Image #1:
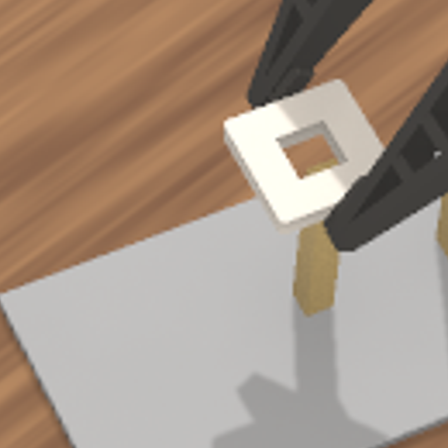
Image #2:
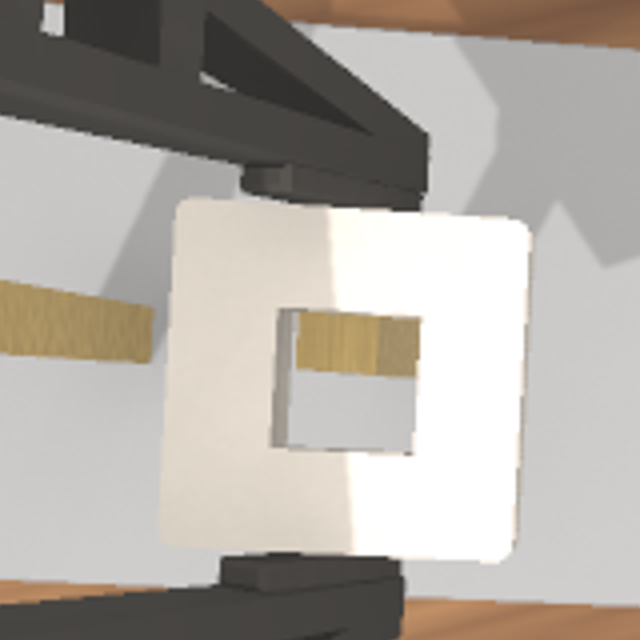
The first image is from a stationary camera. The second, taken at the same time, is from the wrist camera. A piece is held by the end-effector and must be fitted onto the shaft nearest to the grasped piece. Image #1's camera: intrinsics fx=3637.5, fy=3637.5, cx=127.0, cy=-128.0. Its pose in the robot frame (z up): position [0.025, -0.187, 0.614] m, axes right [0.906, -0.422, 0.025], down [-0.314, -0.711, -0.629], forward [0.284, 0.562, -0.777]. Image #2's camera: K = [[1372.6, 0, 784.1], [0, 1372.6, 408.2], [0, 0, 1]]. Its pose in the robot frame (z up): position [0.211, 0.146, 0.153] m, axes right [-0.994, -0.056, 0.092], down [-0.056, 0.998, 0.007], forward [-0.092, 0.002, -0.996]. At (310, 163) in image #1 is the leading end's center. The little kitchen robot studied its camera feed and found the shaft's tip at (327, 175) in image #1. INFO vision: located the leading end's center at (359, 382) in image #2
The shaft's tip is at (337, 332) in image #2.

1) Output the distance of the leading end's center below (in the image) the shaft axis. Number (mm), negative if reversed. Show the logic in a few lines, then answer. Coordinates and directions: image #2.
Leading end at (359, 382), shaft at (337, 332)
Gap along the axis ≈ 0.2 mm
Pushed straight on, it lands at (359, 382)
Its miss has a component of 50.0 px down in the image
Scale that way ≈ 13.11 px/mm
Offset = 50.0 / 13.11 = 3.8 mm
So: 3.8
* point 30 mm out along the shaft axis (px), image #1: (338, 82)
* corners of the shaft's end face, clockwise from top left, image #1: (306, 168), (334, 158), (349, 182), (320, 193)
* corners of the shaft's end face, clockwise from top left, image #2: (299, 290), (380, 295), (376, 374), (295, 369)
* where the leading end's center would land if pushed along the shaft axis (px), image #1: (310, 163)
